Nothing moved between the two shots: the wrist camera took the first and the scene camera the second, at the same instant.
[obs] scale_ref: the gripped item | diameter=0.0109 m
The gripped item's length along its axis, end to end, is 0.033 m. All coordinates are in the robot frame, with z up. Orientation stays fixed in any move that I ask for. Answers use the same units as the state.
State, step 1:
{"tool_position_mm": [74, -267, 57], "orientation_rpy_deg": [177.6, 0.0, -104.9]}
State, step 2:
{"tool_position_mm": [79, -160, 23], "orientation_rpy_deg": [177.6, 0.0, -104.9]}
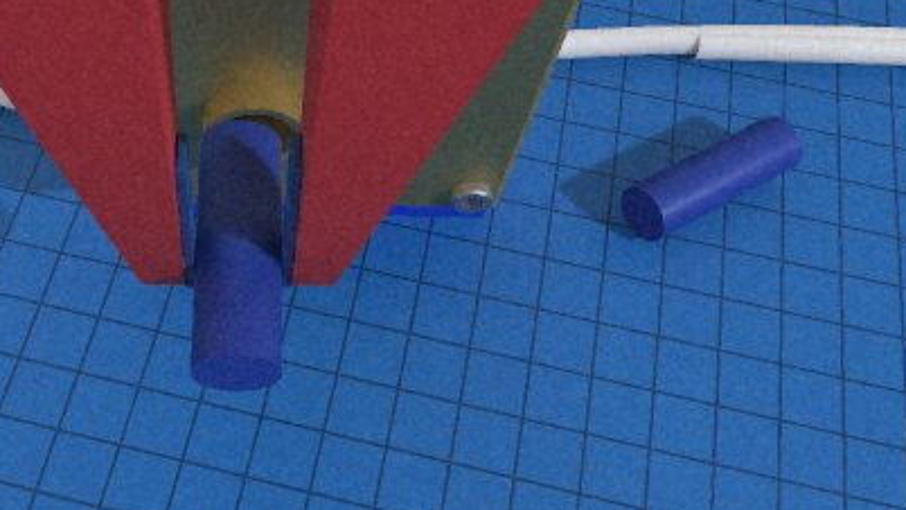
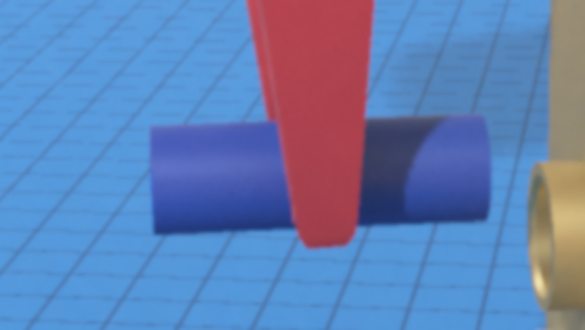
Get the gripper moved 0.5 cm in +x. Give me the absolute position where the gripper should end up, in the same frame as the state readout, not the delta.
[84, -160, 23]
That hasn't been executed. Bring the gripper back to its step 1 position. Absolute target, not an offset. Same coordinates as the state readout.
[74, -267, 57]
